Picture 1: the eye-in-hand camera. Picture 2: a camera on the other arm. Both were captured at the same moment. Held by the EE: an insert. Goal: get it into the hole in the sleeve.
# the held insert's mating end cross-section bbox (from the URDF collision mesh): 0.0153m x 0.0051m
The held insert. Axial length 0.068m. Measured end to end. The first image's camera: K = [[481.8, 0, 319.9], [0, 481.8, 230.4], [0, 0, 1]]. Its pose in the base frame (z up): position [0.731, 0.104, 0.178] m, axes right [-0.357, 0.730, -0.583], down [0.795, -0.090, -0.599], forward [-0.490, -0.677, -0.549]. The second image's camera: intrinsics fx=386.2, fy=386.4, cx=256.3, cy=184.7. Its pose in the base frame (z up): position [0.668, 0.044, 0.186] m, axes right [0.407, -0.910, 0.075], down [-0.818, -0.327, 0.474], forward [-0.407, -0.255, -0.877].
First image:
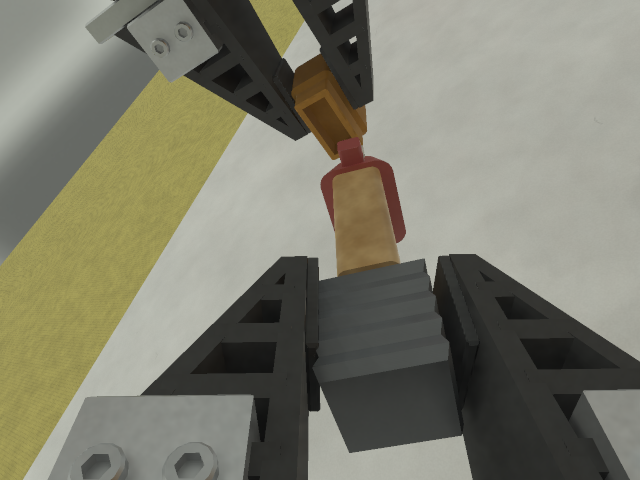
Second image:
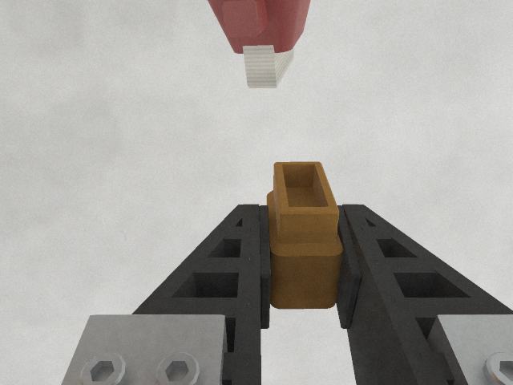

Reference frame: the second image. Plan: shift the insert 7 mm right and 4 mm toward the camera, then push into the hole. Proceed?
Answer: Not yet. Swing the insert's rear end 5 degrees right and 6 degrees away from the camera, pivoting on its leading end. Turn it 17 degrees counterclockwise, as seen from its rear end. Then make that move, and slide it straight in.
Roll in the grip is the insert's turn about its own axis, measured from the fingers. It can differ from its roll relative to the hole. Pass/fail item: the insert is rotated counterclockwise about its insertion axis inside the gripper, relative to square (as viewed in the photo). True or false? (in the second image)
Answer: True
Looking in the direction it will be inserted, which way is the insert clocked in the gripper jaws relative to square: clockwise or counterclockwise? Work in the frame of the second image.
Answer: Counterclockwise
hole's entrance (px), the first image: (329, 127)
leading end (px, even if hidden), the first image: (359, 173)
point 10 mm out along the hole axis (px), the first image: (329, 146)
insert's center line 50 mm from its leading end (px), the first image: (380, 315)
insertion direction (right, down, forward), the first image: [0.03, -0.68, 0.73]
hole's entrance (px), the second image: (303, 183)
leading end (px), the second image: (272, 73)
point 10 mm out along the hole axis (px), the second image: (306, 136)
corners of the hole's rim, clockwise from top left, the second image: (281, 164), (314, 164), (328, 206), (288, 207)
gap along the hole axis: 21 mm
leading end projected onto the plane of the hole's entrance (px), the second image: (270, 172)
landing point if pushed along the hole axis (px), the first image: (357, 130)
